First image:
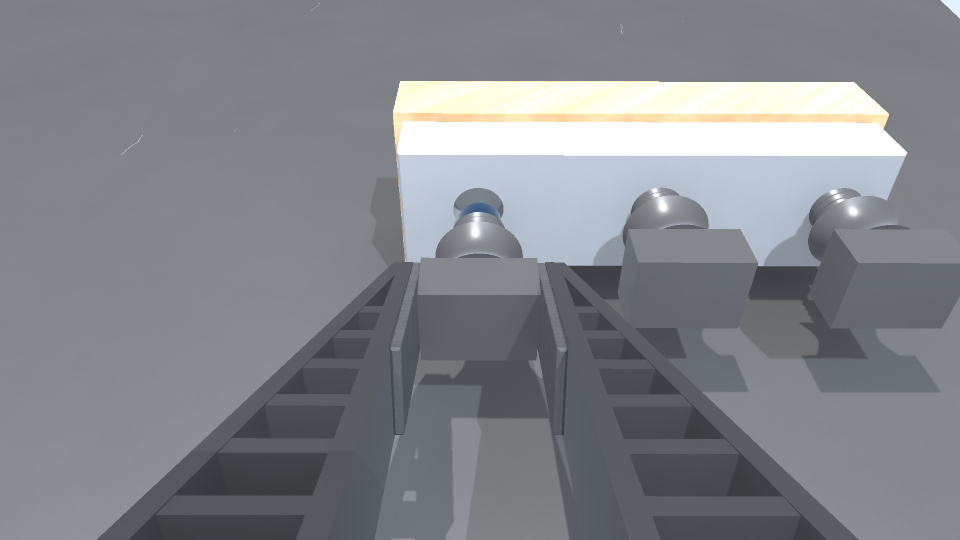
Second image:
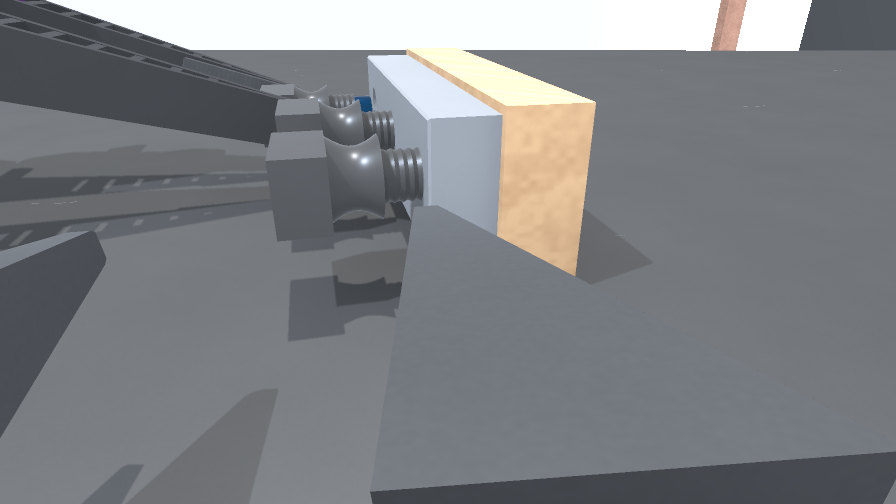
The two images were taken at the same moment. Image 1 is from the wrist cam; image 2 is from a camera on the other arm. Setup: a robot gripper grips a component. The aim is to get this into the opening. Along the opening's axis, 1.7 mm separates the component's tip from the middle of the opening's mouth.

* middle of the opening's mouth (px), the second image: x=374, y=104
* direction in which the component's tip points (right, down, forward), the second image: [0.97, -0.10, 0.21]
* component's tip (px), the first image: x=479, y=220
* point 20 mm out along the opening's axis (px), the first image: x=478, y=254
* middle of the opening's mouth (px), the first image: x=478, y=209
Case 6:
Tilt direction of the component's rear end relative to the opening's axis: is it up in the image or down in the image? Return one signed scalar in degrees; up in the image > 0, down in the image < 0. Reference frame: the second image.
0
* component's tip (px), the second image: x=371, y=110
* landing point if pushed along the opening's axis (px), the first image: x=479, y=216
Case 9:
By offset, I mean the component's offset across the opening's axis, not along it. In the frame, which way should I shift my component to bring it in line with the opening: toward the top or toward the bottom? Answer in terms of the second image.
top
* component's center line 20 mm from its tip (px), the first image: x=479, y=265
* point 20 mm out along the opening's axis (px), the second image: x=325, y=106
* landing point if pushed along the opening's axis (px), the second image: x=375, y=110
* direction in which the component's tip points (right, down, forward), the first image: [0.00, -0.61, 0.79]
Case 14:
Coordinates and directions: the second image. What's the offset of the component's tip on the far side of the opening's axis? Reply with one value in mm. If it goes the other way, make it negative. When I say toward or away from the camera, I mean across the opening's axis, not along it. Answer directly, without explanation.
+0.2
